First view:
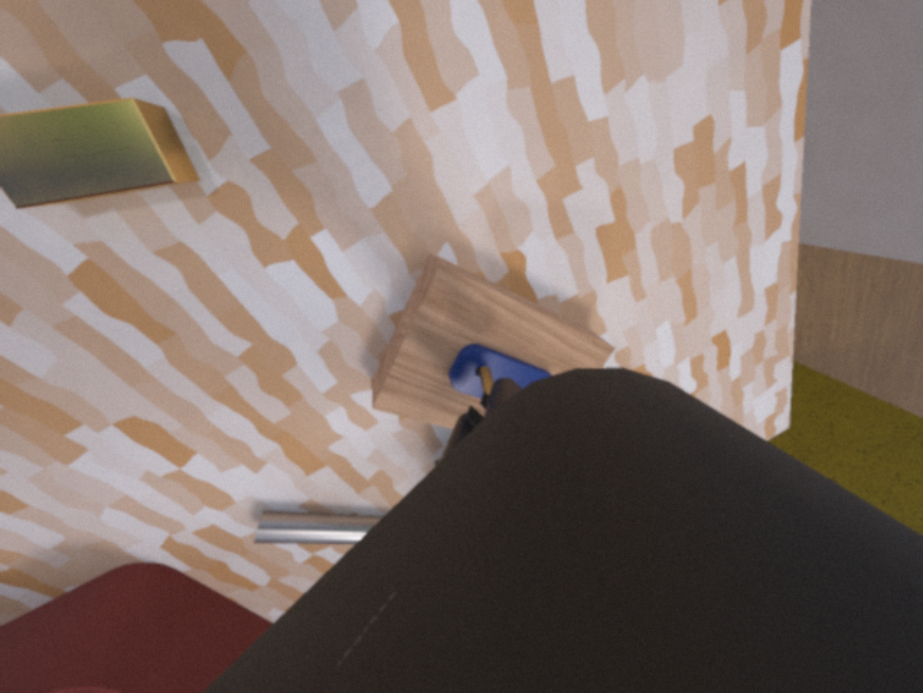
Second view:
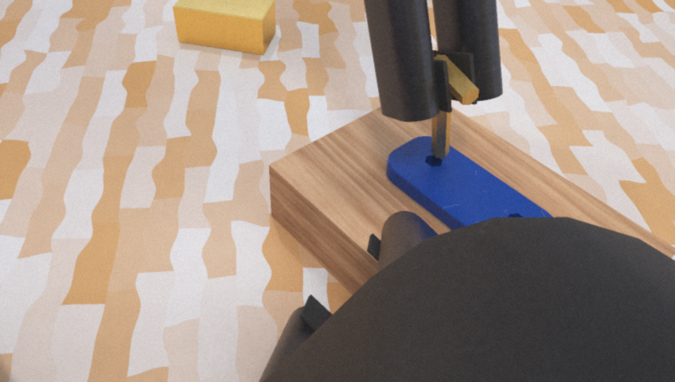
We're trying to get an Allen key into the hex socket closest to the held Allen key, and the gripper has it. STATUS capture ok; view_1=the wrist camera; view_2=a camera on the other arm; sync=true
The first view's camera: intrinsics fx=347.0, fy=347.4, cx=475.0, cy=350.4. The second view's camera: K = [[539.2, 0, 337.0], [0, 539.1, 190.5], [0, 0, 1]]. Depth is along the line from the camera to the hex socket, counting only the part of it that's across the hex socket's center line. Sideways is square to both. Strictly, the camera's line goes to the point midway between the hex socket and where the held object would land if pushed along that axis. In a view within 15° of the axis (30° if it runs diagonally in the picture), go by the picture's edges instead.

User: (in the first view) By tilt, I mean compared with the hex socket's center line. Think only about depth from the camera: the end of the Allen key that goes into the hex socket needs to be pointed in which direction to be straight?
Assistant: Away from the camera
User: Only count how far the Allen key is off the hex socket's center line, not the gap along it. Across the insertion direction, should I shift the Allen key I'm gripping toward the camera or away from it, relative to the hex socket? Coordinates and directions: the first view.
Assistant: I should shift it away from the camera.
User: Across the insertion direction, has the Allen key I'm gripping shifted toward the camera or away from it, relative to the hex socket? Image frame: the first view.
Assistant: It has shifted toward the camera.
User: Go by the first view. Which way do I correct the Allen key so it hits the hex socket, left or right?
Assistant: left
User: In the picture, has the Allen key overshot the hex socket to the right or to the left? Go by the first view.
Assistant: It has overshot to the right.
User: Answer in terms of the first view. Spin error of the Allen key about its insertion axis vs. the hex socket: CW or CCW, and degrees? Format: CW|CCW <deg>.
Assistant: CW 15
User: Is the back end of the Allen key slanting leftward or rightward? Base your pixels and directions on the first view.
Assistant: It slants leftward.
